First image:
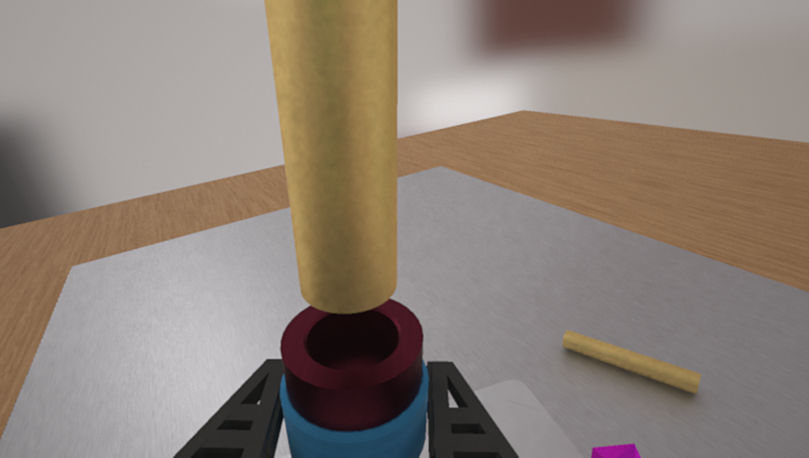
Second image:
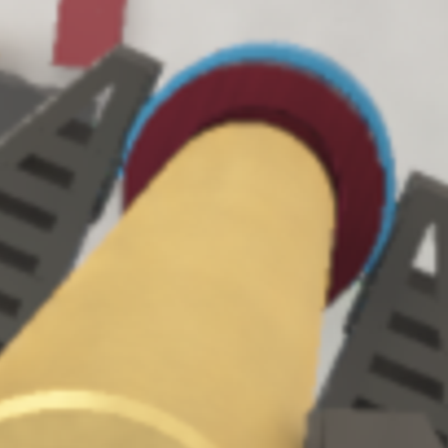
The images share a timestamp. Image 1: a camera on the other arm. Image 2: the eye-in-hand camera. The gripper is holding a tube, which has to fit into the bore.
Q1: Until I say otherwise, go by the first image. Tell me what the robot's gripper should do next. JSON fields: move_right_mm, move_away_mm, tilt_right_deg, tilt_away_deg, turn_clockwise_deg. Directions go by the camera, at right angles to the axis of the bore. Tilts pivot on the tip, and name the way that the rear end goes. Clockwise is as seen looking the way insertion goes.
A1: {"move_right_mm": 0.1, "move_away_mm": 0.2, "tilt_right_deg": 0, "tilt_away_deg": 1, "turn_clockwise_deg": 0}
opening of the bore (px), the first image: (353, 334)
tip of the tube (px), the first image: (349, 283)
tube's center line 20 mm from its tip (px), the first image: (343, 188)
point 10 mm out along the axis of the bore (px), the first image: (350, 295)
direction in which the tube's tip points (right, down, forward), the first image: [-0.01, 0.89, 0.45]
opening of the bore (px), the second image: (252, 197)
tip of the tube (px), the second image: (244, 214)
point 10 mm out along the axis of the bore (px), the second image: (247, 209)
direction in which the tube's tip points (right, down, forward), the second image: [-0.01, 0.06, 1.00]
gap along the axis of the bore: 0.0130 m
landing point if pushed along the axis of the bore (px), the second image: (251, 198)
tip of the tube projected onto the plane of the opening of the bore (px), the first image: (352, 334)
